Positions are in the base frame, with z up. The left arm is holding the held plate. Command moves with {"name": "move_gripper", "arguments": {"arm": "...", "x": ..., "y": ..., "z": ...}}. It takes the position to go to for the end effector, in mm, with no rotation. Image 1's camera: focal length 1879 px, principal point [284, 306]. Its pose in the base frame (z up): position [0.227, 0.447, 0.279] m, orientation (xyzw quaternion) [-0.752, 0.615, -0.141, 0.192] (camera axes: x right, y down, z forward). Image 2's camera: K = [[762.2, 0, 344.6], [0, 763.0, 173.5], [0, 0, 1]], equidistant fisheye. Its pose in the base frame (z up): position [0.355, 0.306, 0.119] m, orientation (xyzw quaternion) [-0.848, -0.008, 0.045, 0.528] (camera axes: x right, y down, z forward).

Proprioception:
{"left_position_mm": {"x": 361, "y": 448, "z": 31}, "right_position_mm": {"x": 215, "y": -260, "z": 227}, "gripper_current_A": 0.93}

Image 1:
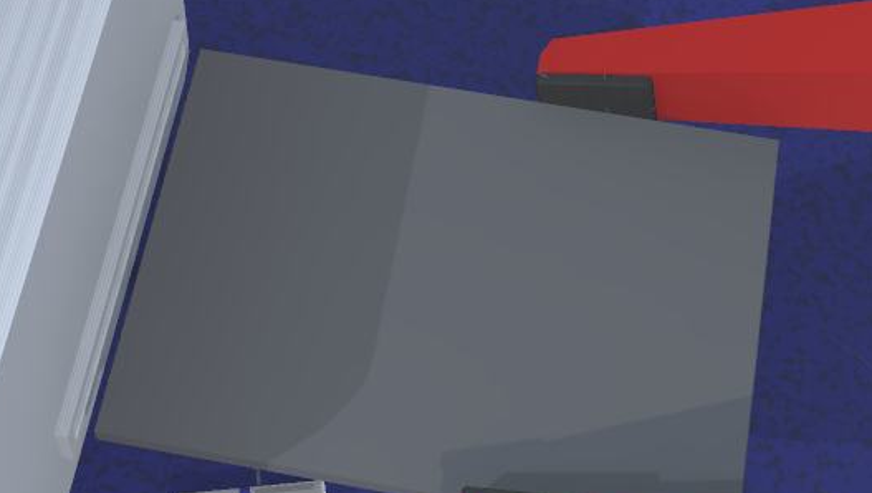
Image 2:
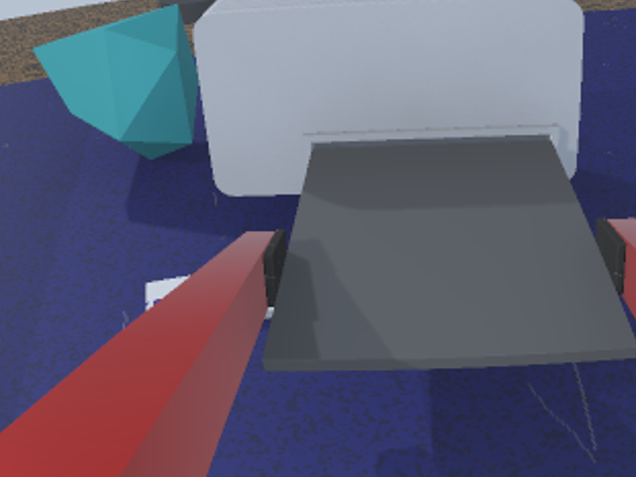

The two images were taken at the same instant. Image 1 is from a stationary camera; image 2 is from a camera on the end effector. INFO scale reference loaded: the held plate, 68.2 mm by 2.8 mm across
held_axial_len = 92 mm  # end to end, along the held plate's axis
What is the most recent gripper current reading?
0.93 A
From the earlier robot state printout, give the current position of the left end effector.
{"x": 361, "y": 448, "z": 31}
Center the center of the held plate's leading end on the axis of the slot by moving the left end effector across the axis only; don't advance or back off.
{"name": "move_gripper", "arguments": {"arm": "left", "x": 361, "y": 448, "z": 31}}
